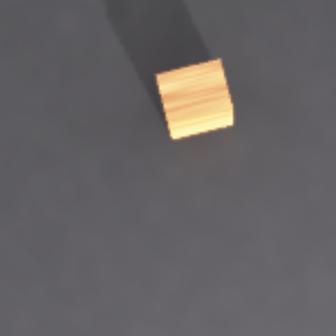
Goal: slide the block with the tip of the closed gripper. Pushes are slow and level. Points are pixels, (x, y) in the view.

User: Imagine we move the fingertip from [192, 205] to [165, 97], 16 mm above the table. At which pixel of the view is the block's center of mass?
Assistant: [195, 100]

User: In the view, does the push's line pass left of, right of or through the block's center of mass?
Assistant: Left of it

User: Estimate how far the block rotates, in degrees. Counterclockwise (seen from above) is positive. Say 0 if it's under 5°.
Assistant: -56
